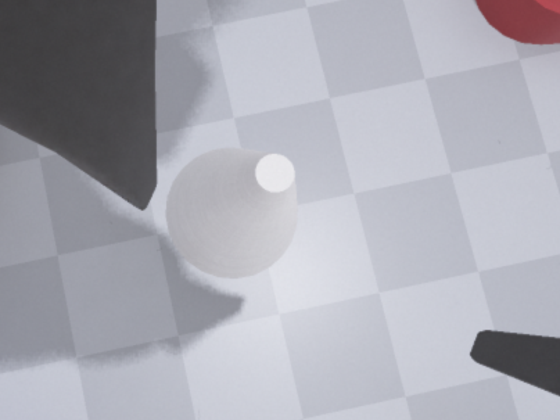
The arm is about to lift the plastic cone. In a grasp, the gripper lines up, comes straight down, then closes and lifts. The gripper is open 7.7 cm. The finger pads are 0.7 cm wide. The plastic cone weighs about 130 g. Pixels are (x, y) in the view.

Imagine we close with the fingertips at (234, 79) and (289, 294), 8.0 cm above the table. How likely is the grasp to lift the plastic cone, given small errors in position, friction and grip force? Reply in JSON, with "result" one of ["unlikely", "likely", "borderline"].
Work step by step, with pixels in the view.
Way in: clear.
The fingers overlap it by 2.0 cm from their tips.
Width at the pads: 2.2 cm
Once gripped, the pads press on it about 15° from head-on.
Weight: about 130 g
Center of mass: (240, 204), 0.1 cm horizontally from the middle of where it's gripped
The pads can hold that.
Answer: {"result": "likely"}
